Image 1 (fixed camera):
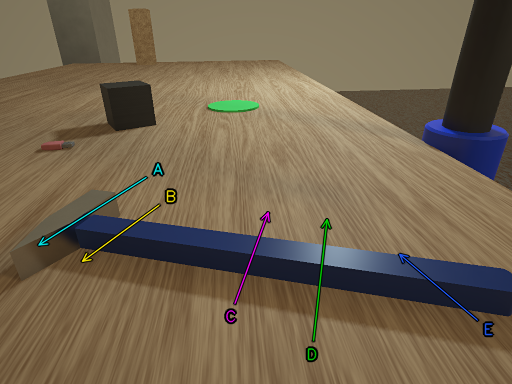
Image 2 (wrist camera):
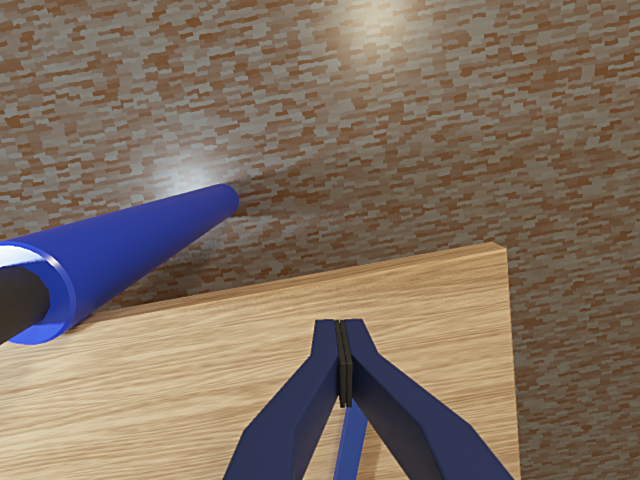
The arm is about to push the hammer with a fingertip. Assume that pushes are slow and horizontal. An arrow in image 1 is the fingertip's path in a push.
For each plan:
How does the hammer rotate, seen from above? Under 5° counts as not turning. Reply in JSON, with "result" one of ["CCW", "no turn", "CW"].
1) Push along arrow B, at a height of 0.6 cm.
{"result": "CW"}
